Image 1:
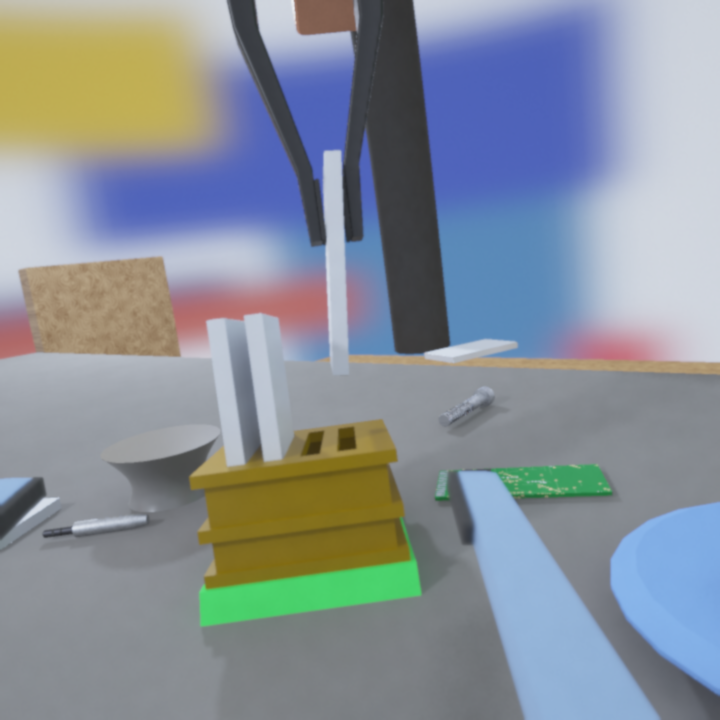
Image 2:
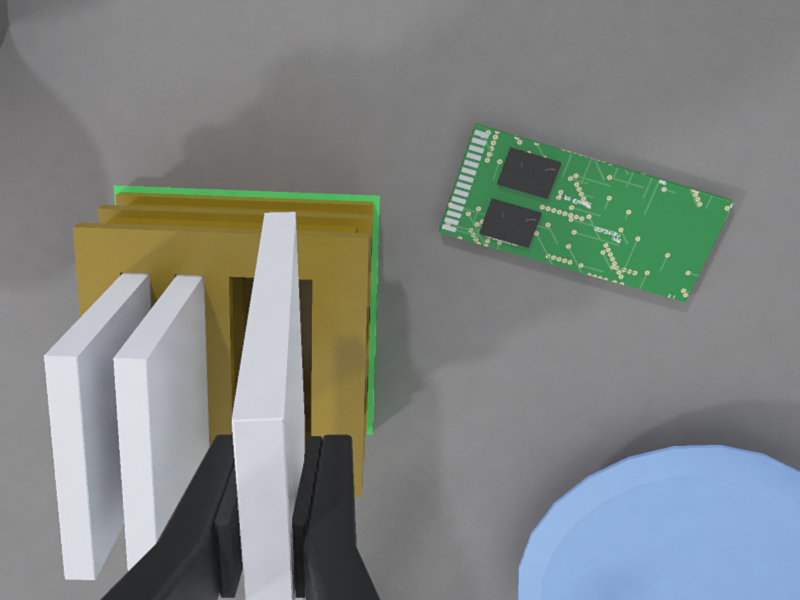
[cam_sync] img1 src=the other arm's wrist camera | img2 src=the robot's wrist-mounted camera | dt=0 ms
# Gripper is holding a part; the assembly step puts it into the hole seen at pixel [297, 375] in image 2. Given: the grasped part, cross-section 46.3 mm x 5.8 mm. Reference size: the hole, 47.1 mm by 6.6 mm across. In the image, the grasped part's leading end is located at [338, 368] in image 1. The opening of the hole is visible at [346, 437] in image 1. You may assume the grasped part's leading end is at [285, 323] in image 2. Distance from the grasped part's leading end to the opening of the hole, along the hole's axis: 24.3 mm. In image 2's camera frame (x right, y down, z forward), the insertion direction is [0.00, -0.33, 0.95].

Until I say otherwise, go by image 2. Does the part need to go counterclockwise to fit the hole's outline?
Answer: No
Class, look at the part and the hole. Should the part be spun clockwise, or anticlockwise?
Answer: clockwise
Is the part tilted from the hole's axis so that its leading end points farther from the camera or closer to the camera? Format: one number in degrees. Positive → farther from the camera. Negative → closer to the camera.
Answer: -2
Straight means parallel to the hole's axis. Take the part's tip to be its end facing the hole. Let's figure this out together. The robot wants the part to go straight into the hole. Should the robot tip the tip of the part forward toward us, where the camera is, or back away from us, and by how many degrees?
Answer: Back away from us, 2 degrees.
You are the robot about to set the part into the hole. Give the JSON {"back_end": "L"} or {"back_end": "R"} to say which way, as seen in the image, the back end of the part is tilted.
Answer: {"back_end": "R"}
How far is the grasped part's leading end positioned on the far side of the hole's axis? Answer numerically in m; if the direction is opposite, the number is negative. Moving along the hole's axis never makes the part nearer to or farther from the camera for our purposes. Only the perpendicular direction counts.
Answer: -0.021
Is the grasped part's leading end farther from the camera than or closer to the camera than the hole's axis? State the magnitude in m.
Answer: closer, 0.021 m
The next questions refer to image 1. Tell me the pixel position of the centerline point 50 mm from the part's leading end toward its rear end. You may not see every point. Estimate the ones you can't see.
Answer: [334, 243]
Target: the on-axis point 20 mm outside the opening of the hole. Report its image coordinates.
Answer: [339, 383]
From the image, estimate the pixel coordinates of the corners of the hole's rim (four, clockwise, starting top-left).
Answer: [338, 428], [354, 426], [356, 448], [336, 451]
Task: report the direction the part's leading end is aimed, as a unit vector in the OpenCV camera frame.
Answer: [0.03, 0.99, 0.10]
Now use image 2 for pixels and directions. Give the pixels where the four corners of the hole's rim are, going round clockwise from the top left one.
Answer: [283, 278], [312, 279], [311, 465], [283, 465]
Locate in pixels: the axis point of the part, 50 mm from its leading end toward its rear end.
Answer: [277, 456]
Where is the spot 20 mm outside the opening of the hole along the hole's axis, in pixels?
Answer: [287, 413]
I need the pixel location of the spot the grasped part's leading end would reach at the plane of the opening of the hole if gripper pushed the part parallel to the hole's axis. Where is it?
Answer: [298, 285]
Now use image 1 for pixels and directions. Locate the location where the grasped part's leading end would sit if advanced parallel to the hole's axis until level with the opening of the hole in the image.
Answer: [346, 427]
